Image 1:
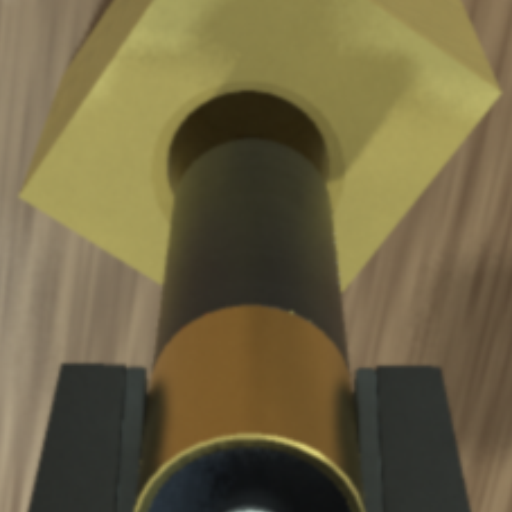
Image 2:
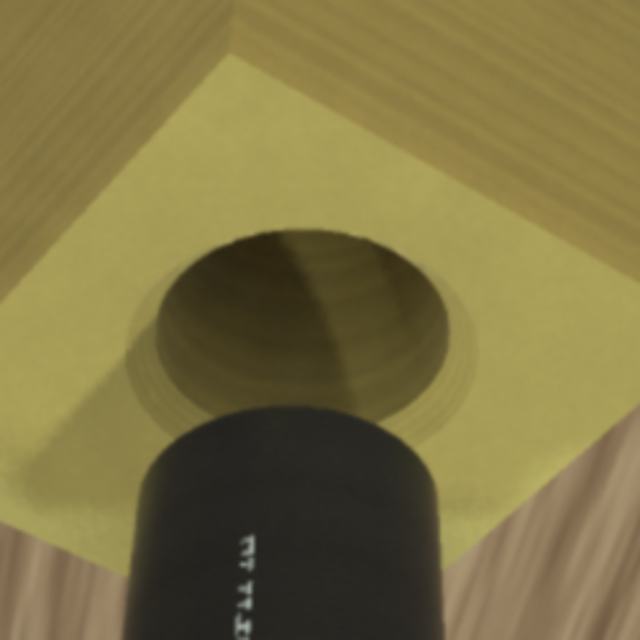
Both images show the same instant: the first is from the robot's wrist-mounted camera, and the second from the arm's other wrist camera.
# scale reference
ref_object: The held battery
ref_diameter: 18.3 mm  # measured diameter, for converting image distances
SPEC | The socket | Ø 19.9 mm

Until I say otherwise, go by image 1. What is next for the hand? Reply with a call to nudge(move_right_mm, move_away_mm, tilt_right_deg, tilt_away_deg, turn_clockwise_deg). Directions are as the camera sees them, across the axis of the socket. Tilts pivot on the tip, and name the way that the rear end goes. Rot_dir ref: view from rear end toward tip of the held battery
nudge(-0.5, -0.4, 0, 0, 0)
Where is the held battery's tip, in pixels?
x=252, y=212
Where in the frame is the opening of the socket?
x=248, y=173
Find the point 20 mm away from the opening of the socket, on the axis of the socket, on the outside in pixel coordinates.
x=247, y=240
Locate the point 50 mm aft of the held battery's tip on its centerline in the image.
x=250, y=438
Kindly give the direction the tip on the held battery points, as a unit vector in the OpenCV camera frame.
[-0.01, -0.41, 0.91]
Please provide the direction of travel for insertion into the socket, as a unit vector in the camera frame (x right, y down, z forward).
[-0.01, -0.41, 0.91]
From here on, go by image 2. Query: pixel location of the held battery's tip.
x=288, y=503
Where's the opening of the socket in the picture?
x=302, y=358
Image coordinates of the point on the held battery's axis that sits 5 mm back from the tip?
x=286, y=579
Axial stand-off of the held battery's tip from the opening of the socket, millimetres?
11.3 mm
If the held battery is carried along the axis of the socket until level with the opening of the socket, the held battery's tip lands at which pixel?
x=294, y=354
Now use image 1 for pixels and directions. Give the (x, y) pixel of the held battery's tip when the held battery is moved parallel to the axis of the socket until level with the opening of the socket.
x=252, y=176
